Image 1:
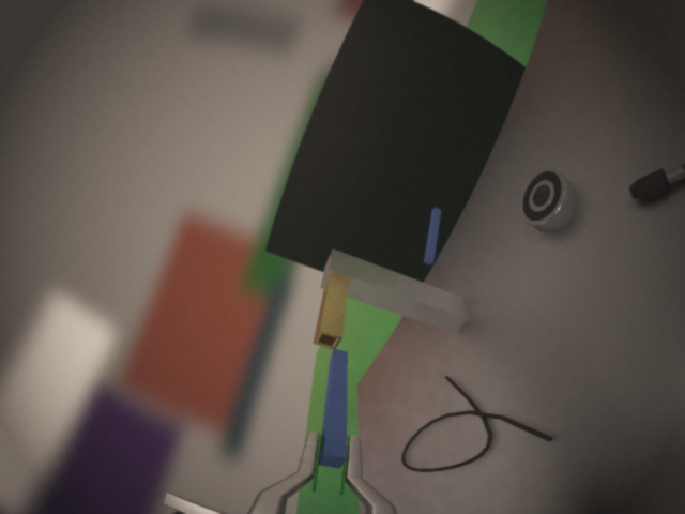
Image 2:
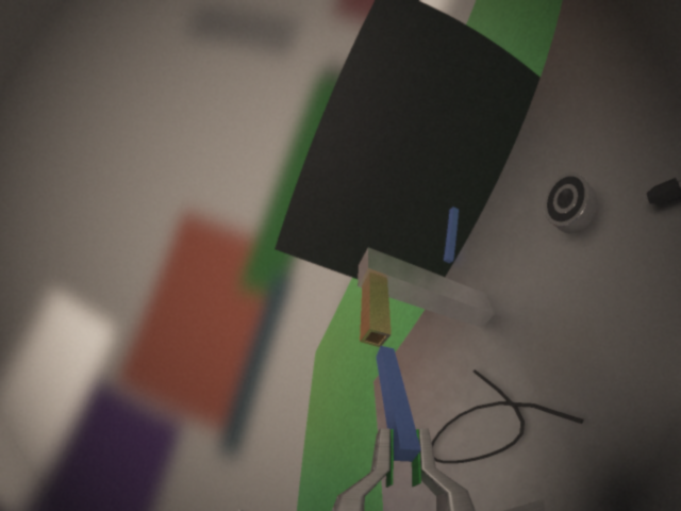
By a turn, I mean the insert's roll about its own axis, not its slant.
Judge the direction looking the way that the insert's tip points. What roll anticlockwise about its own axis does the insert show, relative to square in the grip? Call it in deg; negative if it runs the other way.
-11
